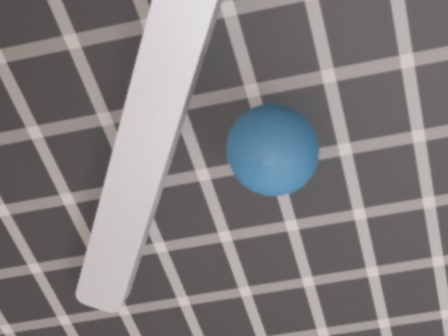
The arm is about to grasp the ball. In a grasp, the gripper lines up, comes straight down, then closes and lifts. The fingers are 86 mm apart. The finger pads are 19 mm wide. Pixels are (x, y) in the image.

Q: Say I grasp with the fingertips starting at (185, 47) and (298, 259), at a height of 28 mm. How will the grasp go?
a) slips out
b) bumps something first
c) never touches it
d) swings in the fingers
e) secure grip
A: a
